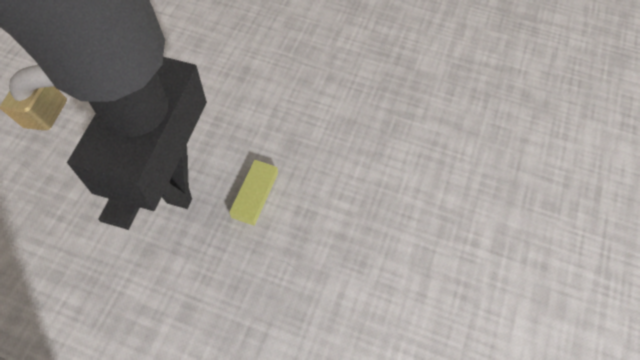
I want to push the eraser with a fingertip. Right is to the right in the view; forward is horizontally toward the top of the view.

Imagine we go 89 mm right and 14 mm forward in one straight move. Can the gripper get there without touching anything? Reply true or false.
false
